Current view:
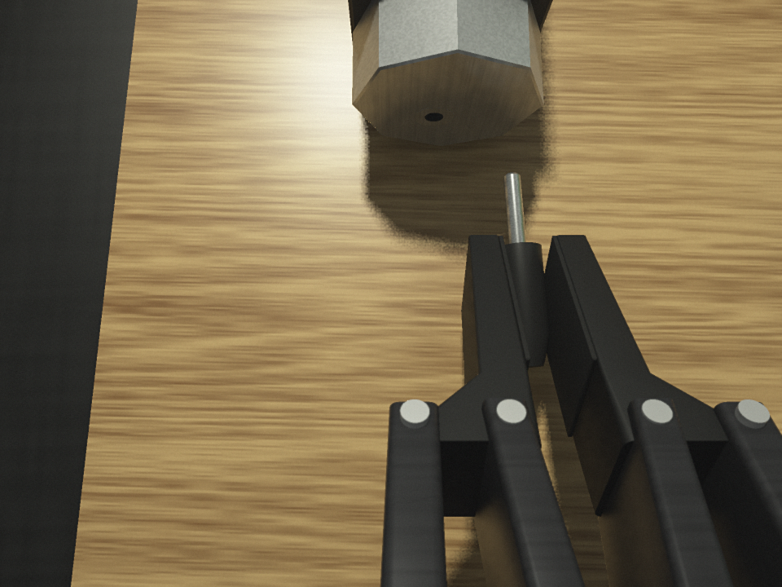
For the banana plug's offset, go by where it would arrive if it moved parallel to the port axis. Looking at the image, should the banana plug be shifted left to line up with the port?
Yes
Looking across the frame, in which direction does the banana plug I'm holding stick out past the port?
To the right.
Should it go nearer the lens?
Yes
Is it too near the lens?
No
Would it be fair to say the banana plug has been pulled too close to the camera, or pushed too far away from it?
pushed
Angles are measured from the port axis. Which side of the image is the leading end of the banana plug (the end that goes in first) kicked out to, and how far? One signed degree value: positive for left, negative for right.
3°
